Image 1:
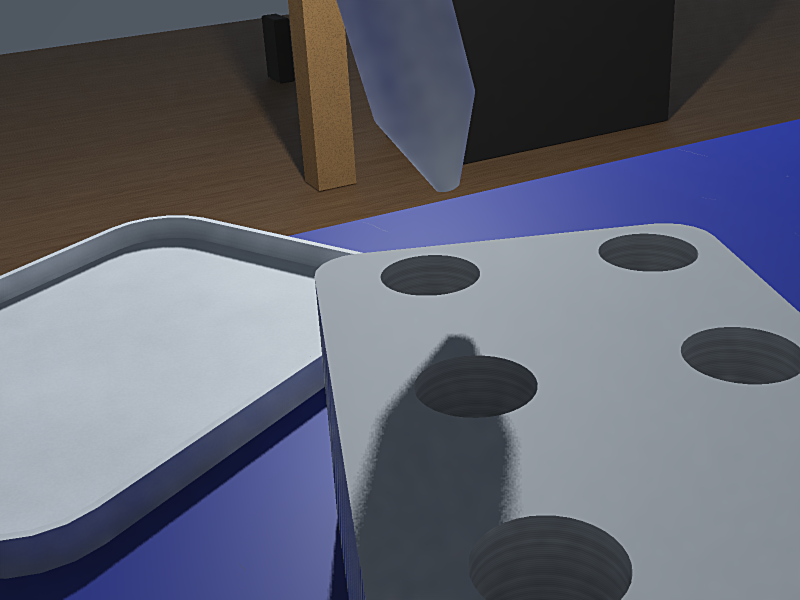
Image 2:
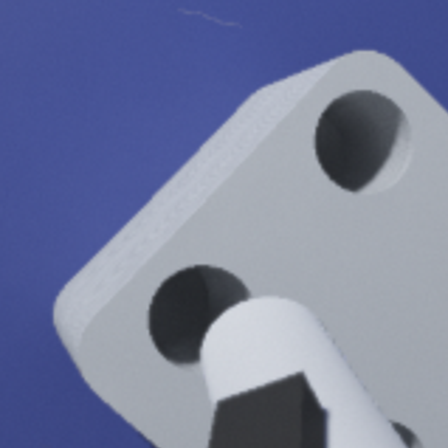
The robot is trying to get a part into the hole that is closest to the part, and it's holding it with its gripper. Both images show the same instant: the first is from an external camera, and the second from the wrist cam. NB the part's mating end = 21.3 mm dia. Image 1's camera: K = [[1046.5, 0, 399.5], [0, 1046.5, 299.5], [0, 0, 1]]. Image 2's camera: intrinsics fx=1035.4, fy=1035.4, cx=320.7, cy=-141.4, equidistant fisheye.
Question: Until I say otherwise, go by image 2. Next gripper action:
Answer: Swing the part's back end 5° right and 14° up in the image, pivoting on its tip. Shift the part 0.0038 m left and 0.0025 m down in the image. Then guide it straight in.

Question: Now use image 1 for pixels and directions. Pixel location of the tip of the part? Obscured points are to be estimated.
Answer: [447, 185]

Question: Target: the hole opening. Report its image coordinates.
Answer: [430, 274]

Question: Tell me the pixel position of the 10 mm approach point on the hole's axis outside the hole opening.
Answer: [428, 232]

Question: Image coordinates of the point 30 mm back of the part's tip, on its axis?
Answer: [409, 54]

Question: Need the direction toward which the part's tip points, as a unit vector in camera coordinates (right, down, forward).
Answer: [0.27, 0.81, 0.52]

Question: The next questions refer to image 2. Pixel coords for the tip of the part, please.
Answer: [248, 318]

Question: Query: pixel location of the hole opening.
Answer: [203, 319]

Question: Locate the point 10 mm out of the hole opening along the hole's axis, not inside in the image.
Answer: [214, 325]

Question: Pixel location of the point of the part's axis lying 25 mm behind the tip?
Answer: [272, 371]

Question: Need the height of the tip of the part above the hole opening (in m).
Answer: 0.0206 m

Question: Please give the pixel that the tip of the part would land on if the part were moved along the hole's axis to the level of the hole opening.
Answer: [221, 307]

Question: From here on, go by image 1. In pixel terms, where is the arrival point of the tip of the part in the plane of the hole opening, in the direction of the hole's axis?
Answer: [450, 274]

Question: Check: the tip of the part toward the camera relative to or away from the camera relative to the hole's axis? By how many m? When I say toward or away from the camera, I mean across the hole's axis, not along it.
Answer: toward, 0.0004 m

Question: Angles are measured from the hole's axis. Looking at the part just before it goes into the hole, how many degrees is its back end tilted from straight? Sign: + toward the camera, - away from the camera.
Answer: +7°

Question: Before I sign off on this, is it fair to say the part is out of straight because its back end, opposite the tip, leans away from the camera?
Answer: No

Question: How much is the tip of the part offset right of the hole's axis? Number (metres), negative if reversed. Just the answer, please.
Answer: 0.0045
